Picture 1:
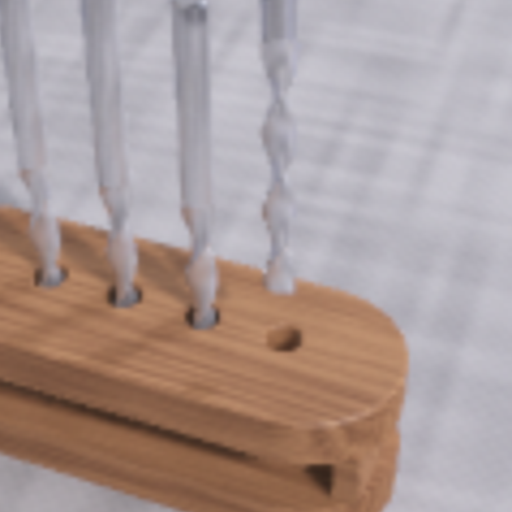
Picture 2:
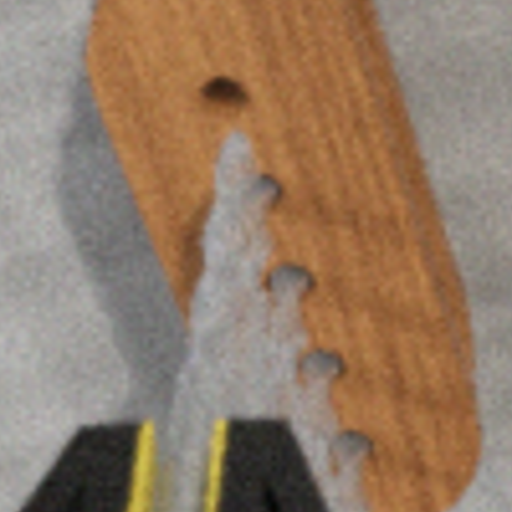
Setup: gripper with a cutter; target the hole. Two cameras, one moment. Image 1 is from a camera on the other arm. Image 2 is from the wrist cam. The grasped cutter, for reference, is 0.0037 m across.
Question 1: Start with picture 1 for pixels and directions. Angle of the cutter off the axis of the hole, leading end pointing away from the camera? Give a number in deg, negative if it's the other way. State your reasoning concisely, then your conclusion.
If it were straight, the cutter would be seen about 49° from end-on
It's seen about 52° from end-on
Its rear end leans 52 - 49 = 3° farther from the camera, so its leading end points closer to the camera
=> -3
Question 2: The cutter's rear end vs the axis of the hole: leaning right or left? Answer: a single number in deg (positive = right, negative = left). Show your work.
Leading end at (277, 288)
30 mm back along its center line: (279, 38)
If it were straight, that would be at (279, 46)
The difference has a component of 0.1 px left
At about 10.73 px/mm, that's 0.1 / 10.73 = 0.0 mm
Its rear end leans asin(0.0 / 30) = 0° that way
=> 0
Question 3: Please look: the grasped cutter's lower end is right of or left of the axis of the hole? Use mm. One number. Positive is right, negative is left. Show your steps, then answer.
Leading end at (277, 288), hole at (283, 338)
Gap along the axis ≈ 9.1 mm
Pushed straight in, it lands at (276, 350)
Its miss has a component of 6.2 px left
Scale that way ≈ 8.95 px/mm
Offset = 6.2 / 8.95 = 0.7 mm
=> -0.7
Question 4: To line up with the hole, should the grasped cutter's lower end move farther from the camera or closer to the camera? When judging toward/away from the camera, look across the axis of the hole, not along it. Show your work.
Picture 1: leading end at (277, 288), hole at (283, 338)
Picture 2: leading end at (241, 148), hole at (223, 100)
Let g be the gap along the axis, d the offset away from picture 1's camera, and s the offset to the right in picture 1
s ≈ -0.7 mm
In picture 1 it looks 5.3 mm out along the axis: 0.73 g + 0.68 d = 5.3
In picture 2 it looks 2.0 mm across the axis (right is positive): -0.72 d - 0.69 s = 2.0
Solving: g = 9.2 mm, d = -2.1 mm
=> farther
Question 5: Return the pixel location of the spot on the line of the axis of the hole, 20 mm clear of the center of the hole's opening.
(285, 195)
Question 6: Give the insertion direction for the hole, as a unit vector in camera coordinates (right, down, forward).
[0.05, 0.61, 0.79]
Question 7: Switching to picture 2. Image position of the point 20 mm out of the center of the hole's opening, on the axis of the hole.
(208, 228)
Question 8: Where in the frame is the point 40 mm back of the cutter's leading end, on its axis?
(189, 477)
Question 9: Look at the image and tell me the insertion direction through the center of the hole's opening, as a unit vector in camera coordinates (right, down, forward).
[-0.04, -0.50, 0.87]
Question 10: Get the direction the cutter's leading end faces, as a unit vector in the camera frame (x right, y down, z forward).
[0.00, -0.52, 0.85]
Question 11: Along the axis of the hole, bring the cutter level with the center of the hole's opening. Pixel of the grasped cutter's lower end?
(246, 93)
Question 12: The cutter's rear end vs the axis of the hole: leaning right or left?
left
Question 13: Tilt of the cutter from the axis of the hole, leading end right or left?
right
